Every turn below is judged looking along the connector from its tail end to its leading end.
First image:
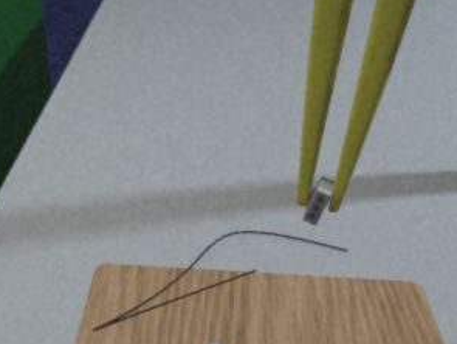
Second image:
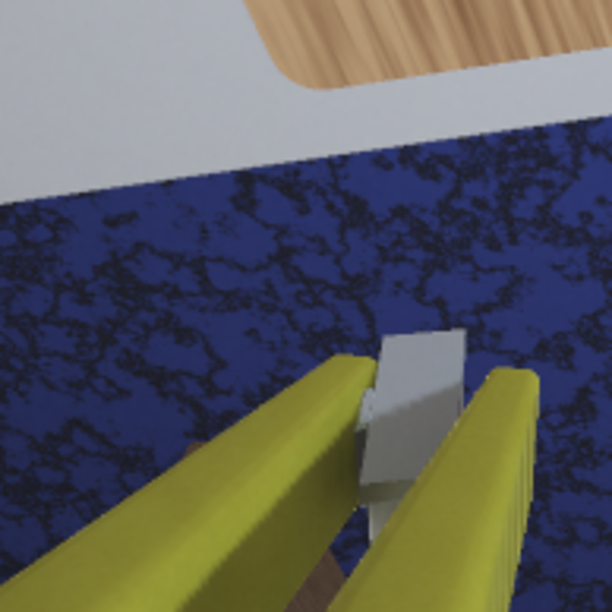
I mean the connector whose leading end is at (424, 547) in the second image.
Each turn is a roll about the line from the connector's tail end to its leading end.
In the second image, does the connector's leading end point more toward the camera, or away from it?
away

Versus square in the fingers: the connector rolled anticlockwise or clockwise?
anticlockwise

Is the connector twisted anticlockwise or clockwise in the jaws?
anticlockwise
